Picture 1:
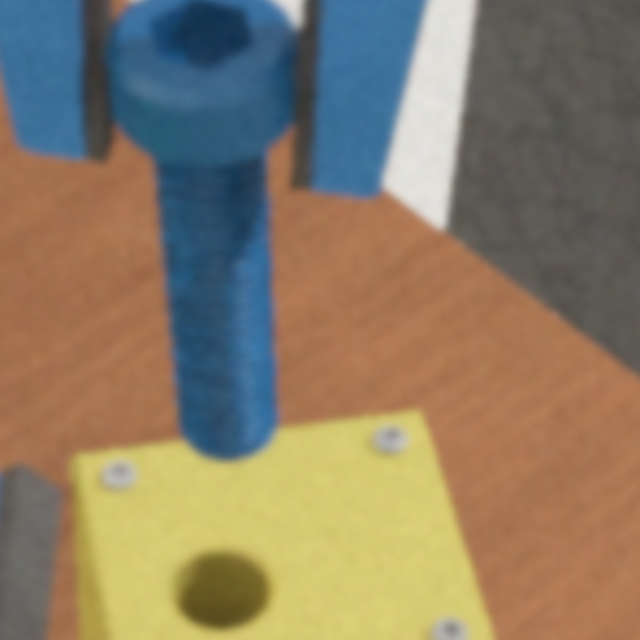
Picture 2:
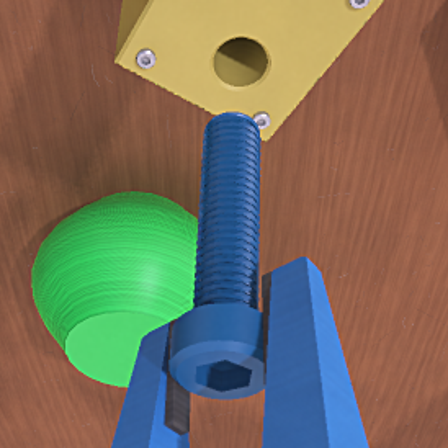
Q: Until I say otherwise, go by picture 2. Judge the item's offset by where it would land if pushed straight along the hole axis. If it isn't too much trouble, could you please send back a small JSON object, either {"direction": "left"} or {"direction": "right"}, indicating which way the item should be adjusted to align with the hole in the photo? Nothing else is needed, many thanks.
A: {"direction": "right"}

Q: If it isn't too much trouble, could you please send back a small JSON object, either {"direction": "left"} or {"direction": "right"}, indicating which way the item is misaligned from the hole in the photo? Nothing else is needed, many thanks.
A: {"direction": "left"}

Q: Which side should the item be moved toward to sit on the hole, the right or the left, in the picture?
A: right

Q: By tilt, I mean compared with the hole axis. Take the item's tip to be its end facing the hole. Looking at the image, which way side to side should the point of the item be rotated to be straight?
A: Left

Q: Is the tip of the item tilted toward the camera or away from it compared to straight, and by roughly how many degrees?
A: Toward the camera, 4°

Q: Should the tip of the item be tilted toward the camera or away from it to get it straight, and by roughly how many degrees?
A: Away from the camera, 4°

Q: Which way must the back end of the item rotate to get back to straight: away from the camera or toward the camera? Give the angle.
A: Toward the camera, 4°

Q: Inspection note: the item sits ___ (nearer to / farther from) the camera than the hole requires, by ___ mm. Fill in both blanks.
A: Nearer to, 2.5 mm
